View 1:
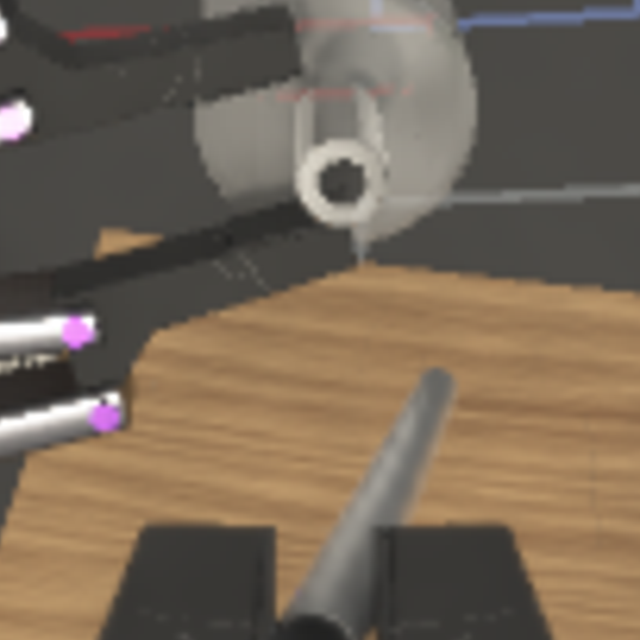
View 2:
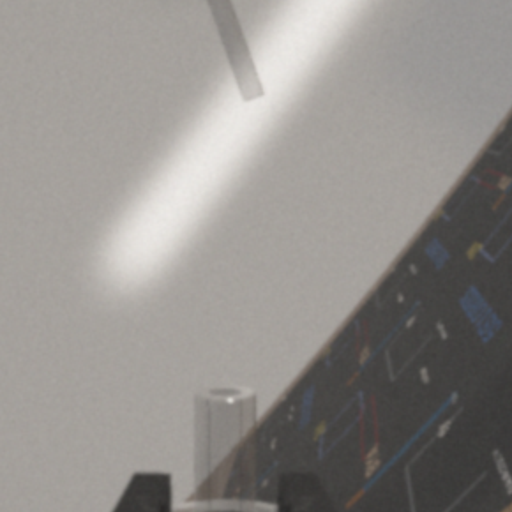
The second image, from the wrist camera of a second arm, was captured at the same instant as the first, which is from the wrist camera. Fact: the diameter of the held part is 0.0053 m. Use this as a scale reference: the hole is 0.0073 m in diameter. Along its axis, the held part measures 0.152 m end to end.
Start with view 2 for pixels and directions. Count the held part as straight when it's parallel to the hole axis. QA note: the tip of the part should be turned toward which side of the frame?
Left

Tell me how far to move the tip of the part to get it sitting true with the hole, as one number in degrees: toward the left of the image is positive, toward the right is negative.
19°

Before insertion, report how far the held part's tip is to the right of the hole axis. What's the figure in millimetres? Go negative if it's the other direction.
6.5

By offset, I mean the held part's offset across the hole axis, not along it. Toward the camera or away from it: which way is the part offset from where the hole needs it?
Away

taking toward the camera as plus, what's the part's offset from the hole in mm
-8.2 mm
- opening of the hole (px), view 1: (341, 183)
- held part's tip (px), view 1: (437, 390)
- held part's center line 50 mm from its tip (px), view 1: (413, 439)
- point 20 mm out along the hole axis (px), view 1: (346, 229)
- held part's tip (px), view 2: (254, 97)
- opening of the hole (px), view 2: (224, 391)
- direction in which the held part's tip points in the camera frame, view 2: [0.33, 0.94, 0.04]
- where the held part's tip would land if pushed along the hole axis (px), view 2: (254, 383)
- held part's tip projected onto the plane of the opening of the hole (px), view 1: (406, 210)

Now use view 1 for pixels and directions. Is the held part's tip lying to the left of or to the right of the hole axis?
right

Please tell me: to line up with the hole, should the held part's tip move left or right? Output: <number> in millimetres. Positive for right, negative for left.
-8.9
